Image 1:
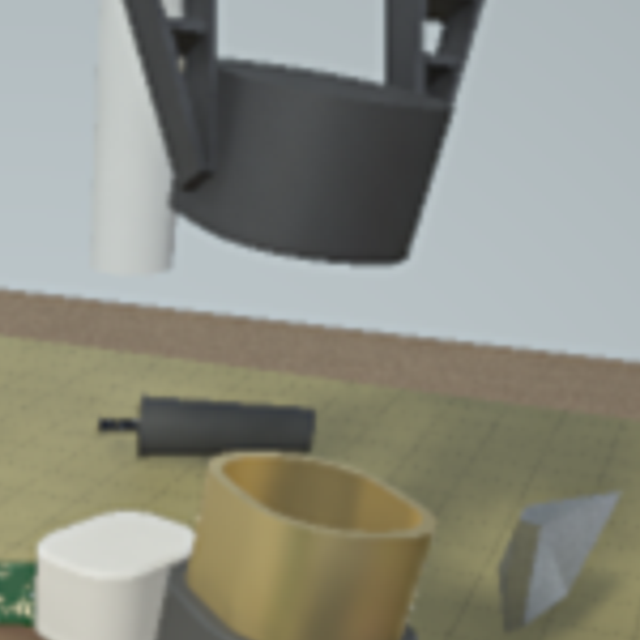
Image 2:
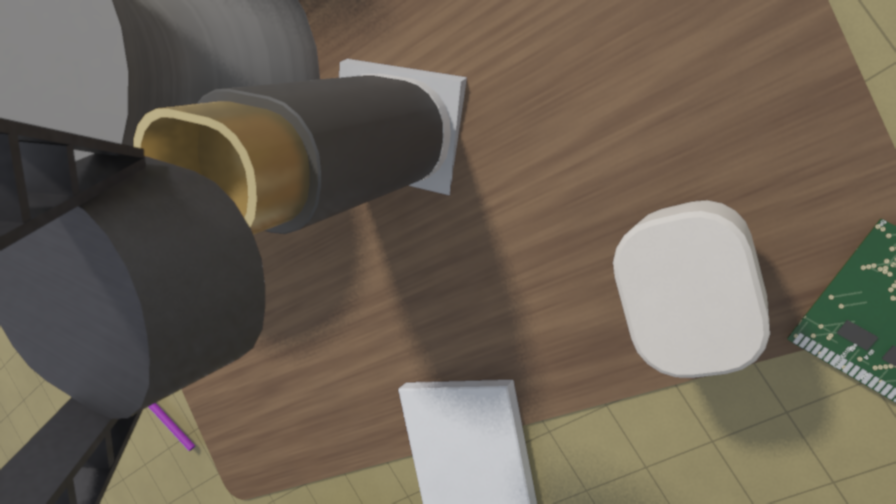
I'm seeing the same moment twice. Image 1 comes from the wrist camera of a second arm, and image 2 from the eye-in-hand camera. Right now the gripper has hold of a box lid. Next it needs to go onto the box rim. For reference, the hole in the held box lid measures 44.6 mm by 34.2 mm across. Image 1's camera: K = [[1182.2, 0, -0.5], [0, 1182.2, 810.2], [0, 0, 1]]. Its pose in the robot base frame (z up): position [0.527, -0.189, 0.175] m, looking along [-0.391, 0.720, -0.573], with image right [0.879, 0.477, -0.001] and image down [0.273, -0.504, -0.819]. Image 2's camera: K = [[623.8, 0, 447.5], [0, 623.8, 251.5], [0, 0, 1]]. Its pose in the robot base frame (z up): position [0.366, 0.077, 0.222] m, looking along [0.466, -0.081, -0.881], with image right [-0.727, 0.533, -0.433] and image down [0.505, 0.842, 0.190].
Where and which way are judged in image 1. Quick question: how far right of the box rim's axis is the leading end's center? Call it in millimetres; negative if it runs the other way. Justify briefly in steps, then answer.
Leading end at (284, 230), box rim at (318, 491)
Gap along the axis ≈ 35.9 mm
Pushed straight on, it lands at (240, 432)
Its miss has a component of 89.6 px left
Scale that way ≈ 5.51 px/mm
Offset = 89.6 / 5.51 = 16.3 mm
Answer: -16.3
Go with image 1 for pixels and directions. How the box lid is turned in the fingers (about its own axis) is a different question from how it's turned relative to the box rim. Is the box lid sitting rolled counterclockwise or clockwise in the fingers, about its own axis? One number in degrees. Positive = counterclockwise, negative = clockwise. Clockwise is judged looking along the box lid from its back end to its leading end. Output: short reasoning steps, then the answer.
Across its leading end, its midline runs from (188, 222) to (374, 237)
Square in the fingers, that would run from (188, 222) to (375, 237)
So it's rolled about 0°
Answer: 0
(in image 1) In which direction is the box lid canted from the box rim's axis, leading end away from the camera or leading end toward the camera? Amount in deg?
Away, 4°
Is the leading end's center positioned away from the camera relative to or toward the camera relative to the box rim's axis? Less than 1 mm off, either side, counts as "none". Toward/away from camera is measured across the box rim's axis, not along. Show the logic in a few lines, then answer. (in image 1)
Image 1: leading end at (284, 230), box rim at (318, 491)
Image 2: leading end at (176, 258), box rim at (192, 177)
Let g be the gap along the axis, d the offset away from image 1's camera, and s the offset to the right in image 1
s ≈ -16.2 mm
In image 1 it looks 42.8 mm out along the axis: 0.96 g + 0.27 d + 0.01 s = 42.8
In image 2 it looks 14.2 mm across the axis (down is positive): 0.79 d + 0.62 s = 14.2
Solving: g = 36.1 mm, d = 30.7 mm
Answer: Away
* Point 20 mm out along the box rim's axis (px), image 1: (349, 371)
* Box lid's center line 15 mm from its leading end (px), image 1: (307, 135)
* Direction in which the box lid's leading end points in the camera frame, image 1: [-0.12, 0.79, 0.60]
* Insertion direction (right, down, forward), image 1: [-0.11, 0.83, 0.54]
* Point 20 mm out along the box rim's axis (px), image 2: (124, 193)
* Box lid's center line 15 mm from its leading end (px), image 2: (101, 282)
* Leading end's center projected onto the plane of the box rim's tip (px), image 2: (297, 213)
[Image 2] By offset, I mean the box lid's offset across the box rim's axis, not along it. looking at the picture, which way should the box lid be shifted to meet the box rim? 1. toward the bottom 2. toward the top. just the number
2
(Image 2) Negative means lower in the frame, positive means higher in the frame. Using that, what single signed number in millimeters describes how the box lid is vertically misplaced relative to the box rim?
-16.0 mm
